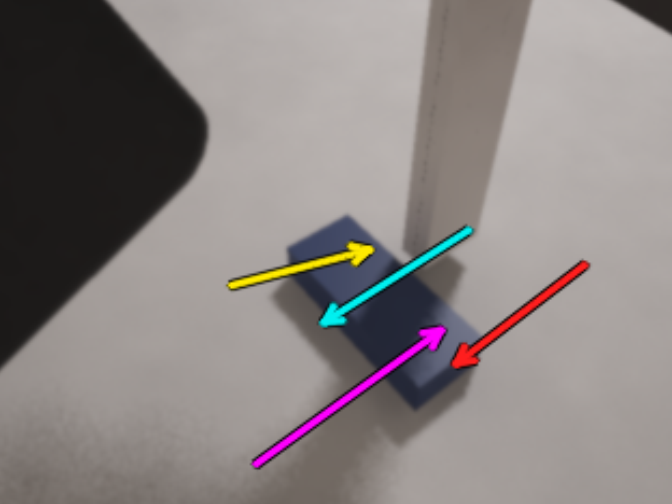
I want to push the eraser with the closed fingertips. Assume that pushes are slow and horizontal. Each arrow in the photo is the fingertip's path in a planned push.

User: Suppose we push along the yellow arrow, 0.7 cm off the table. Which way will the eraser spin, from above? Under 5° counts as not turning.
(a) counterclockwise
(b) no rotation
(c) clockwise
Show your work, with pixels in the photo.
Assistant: The push goes from [231, 285] to [369, 249].
In the photo, it goes mostly right.
The center of mass is at [378, 303].
The push's line passes above the center of mass.
Pushing right, above the center of mass, turns it clockwise.
Answer: c
